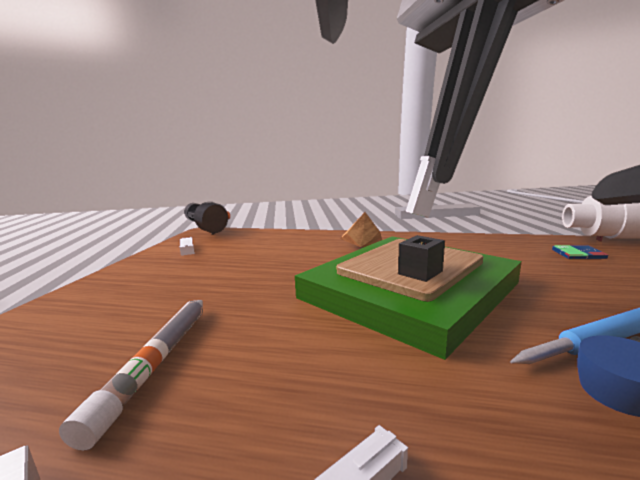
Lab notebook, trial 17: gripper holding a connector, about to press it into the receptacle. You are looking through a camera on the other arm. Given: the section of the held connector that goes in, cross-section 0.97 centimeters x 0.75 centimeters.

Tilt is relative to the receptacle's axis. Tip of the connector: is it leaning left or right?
Left.
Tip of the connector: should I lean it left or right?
Right.
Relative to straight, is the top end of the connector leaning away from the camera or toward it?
It leans 10.4 degrees away from the camera.
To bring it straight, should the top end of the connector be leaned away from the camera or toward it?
Lean it 10.4 degrees toward the camera.
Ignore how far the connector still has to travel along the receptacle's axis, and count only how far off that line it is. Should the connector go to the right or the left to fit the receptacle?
It should go to the right.
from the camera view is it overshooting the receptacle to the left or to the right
to the left
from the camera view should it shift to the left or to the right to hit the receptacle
to the right
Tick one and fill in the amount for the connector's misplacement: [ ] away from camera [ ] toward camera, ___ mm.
Toward camera, 6.8 mm
